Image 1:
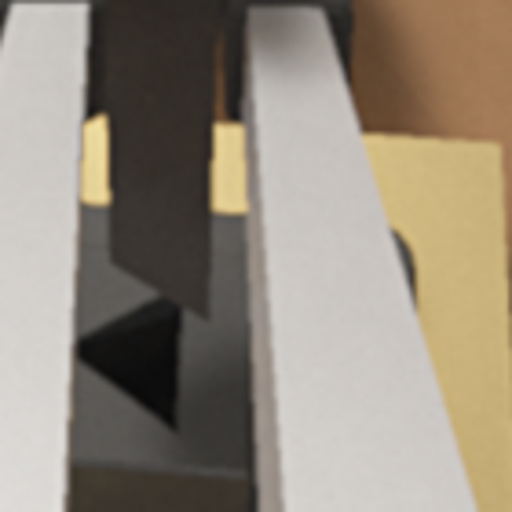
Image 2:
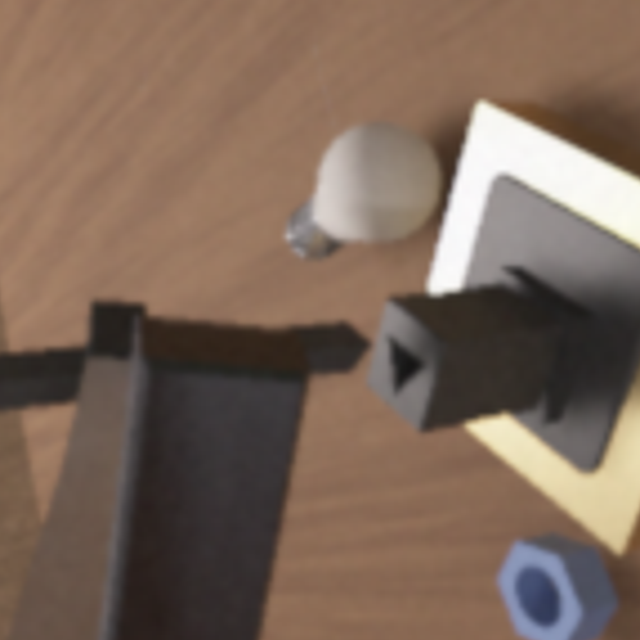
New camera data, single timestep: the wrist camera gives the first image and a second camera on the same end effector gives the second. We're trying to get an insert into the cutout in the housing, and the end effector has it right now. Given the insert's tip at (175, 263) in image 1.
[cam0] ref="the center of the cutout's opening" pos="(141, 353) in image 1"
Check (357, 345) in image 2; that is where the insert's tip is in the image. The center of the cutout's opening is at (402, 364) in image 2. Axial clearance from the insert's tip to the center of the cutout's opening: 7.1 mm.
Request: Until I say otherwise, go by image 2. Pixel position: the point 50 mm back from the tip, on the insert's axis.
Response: (80, 373)
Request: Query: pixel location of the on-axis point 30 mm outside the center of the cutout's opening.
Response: (255, 389)
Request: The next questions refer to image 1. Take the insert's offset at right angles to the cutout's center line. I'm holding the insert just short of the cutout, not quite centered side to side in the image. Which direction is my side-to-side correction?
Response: Leftward.
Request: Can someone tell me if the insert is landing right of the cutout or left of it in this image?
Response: It's landing right of it.
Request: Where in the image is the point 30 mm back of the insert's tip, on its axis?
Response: (177, 56)
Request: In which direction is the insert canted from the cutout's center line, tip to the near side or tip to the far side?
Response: Near side
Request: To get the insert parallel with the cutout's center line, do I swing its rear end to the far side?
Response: No
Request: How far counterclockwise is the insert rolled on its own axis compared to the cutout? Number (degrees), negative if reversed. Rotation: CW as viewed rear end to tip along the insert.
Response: 3
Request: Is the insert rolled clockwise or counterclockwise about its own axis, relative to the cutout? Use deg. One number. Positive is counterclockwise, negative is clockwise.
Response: 3
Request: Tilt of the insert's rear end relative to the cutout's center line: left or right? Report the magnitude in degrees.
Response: Left, 1°
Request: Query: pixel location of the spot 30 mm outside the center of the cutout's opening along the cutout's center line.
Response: (144, 202)
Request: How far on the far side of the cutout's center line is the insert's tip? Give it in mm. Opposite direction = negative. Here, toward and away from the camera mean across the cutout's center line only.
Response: 4.3
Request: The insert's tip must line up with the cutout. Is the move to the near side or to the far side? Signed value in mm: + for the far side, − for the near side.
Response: -4.3
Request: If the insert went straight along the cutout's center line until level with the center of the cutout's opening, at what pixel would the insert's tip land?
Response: (174, 296)
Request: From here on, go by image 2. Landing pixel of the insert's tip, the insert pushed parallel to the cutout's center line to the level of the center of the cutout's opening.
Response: (390, 340)
